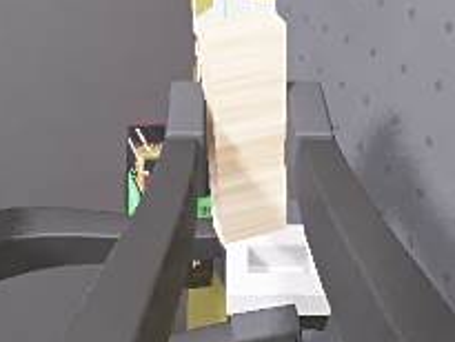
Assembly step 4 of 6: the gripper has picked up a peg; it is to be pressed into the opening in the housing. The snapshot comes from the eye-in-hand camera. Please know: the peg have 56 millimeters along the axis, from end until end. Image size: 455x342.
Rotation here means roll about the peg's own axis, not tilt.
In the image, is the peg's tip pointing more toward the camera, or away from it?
Away
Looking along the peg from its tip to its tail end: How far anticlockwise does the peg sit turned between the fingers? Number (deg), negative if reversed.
-18
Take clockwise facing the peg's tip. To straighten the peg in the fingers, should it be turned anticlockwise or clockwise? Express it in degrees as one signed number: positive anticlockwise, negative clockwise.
+18
